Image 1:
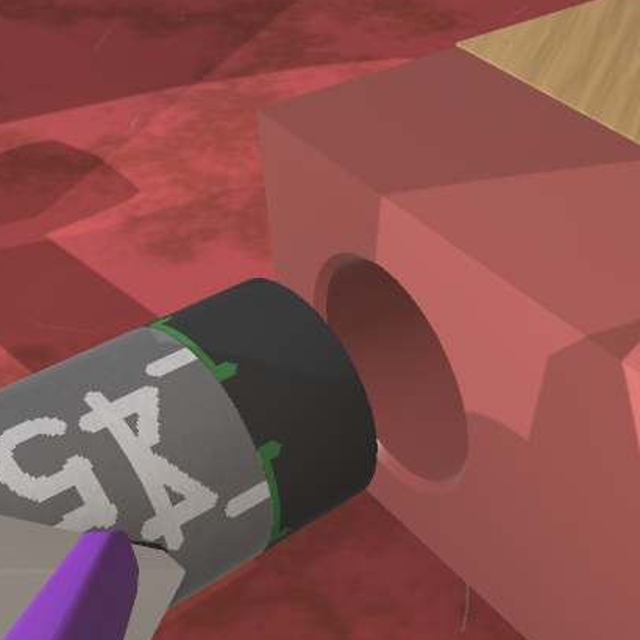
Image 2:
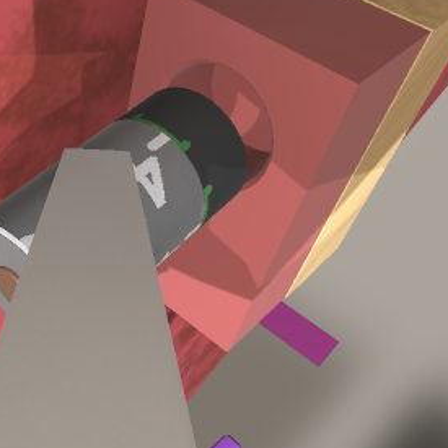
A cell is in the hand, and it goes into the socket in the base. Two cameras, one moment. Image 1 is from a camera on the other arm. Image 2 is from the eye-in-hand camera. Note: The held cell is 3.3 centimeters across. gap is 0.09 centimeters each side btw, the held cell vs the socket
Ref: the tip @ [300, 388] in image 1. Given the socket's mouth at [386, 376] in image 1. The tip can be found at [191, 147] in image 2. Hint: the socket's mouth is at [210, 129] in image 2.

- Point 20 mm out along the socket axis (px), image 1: [264, 434]
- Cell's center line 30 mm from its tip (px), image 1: [103, 491]
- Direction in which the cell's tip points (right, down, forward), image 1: [0.68, -0.39, 0.62]
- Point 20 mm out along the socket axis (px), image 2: [163, 160]
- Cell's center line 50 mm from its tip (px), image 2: [52, 258]
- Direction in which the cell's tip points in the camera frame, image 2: [0.69, -0.57, 0.44]
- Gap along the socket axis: 1.3 cm
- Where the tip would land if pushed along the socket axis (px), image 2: [220, 128]
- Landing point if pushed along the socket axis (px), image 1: [377, 353]

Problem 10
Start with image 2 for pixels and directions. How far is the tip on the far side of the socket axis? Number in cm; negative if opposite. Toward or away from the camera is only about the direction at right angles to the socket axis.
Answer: -0.3

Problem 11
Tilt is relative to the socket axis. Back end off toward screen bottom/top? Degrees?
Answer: Toward screen bottom, 4.0°

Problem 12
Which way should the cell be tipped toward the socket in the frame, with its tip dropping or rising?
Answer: dropping

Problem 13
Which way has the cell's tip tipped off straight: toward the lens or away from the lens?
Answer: Toward the lens, by 3.7°.

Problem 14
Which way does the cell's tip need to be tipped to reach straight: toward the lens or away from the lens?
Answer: Away from the lens, by 3.7°.
